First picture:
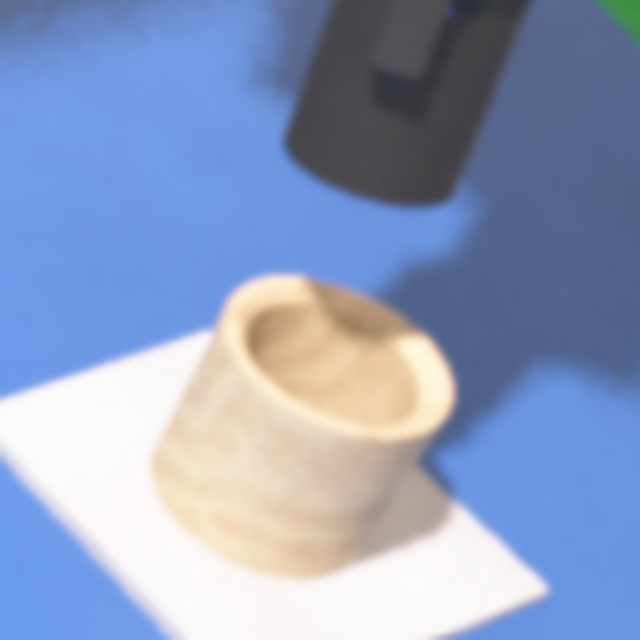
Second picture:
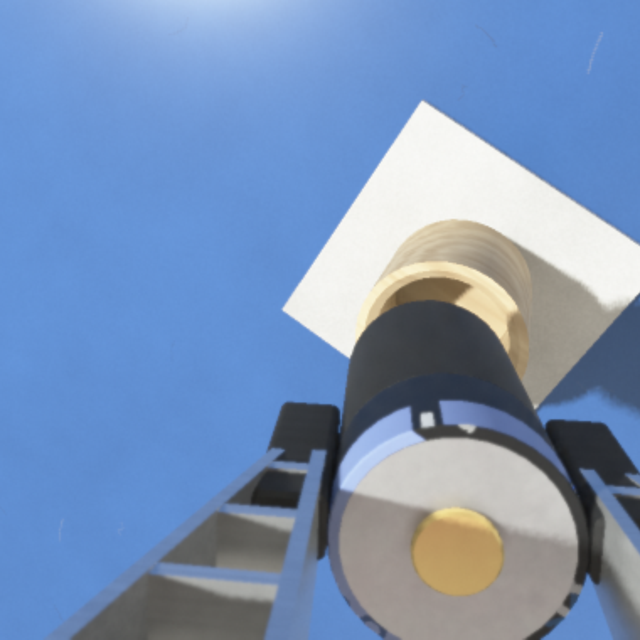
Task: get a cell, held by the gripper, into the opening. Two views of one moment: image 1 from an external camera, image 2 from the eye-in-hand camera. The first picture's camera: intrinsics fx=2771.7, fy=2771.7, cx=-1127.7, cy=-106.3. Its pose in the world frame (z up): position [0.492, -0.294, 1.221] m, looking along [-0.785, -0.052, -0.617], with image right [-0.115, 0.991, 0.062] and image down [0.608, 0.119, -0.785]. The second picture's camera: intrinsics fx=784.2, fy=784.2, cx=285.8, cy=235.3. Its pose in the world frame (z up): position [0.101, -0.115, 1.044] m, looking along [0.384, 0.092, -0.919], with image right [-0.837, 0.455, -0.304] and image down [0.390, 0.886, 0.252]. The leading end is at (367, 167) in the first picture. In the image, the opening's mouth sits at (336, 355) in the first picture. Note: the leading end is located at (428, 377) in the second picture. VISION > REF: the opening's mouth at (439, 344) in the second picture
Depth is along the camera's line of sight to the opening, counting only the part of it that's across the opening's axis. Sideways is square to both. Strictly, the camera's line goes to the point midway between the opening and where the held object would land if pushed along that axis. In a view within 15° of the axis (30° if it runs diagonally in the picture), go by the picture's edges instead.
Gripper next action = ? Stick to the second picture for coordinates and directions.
Tilt the cell's tail end 9.0° left and 8.1° away from the camera, pivoting on its leading end. Move the cell 9.6 mm away from the camera. Then push it straight in.
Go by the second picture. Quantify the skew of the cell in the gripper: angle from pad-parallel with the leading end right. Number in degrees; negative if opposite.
0.0
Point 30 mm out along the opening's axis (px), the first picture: (409, 227)
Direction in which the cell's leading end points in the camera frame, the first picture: [-0.09, 0.89, 0.44]
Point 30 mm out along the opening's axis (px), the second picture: (417, 409)
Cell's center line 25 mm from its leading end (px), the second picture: (438, 442)
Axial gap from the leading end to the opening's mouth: 36.3 mm
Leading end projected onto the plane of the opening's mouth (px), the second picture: (452, 303)
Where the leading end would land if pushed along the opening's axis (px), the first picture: (282, 321)
